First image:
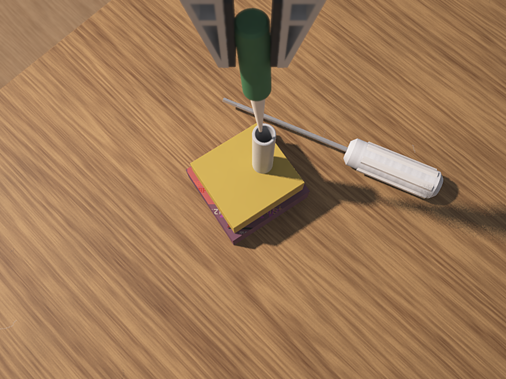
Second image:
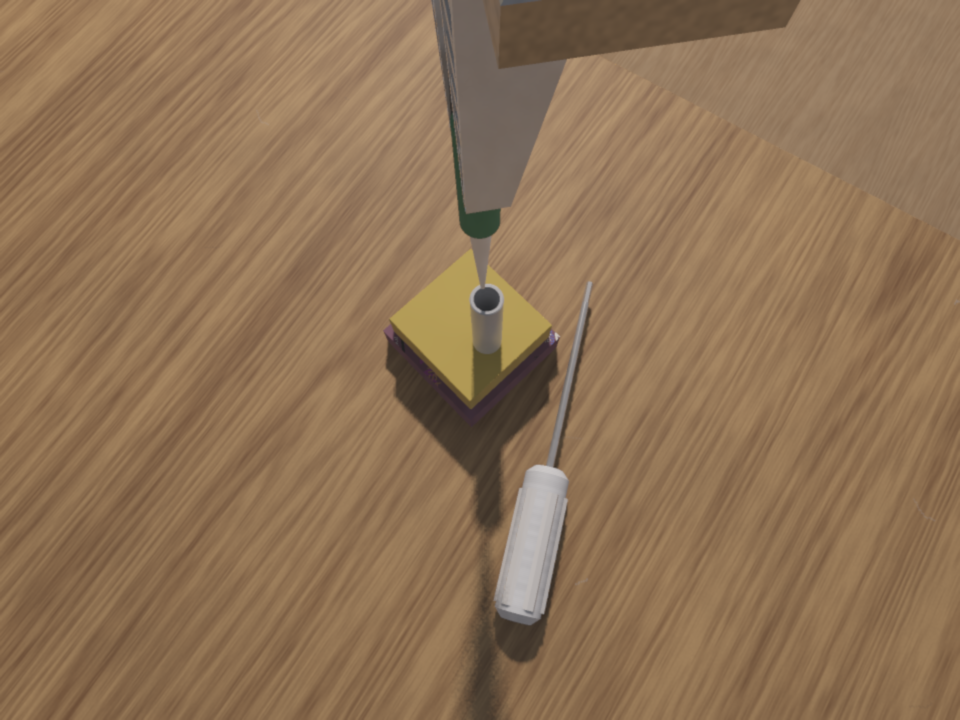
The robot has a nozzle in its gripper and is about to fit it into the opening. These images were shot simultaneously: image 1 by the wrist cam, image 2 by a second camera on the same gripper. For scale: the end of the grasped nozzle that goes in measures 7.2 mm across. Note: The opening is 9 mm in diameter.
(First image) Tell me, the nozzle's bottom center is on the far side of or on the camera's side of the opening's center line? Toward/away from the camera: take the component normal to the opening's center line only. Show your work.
The first image: bottom at (260,130), opening at (264,134)
The second image: bottom at (482,287), opening at (486,299)
Let g be the gap along the axis, d the offset away from the first image's camera, and s the offset to the right in the first image
s ≈ -1.8 mm
In the first image it looks 1.4 mm out along the axis: 0.4 g + 0.92 d + 0.01 s = 1.4
In the second image it looks -1.3 mm across the axis (right is positive): 0.99 d + 0.12 s = -1.3
Solving: g = 6.1 mm, d = -1.1 mm
Answer: Camera's side
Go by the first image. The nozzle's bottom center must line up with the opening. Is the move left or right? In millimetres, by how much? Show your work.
Bottom at (260,130), opening at (264,134)
Gap along the axis ≈ 6.1 mm
Pushed straight in, it lands at (260,136)
Its miss has a component of 3.7 px left
Scale that way ≈ 2.08 px/mm
Offset = 3.7 / 2.08 = 1.8 mm
Answer: Right, 1.8 mm
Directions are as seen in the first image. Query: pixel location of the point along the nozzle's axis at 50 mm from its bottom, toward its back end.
(255,74)
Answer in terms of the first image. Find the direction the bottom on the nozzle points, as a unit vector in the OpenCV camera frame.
[0.05, 0.29, 0.96]
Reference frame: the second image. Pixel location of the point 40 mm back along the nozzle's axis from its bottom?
(479,220)
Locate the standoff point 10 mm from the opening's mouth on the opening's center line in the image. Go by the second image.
(486,286)
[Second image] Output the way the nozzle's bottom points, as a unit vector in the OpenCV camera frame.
[0.02, 0.35, 0.94]
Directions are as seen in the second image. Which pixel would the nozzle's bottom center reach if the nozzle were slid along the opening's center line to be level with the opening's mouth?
(482,294)
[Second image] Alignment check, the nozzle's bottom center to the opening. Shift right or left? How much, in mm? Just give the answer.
Right, 1.3 mm
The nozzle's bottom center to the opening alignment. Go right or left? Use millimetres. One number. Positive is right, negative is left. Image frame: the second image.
1.3
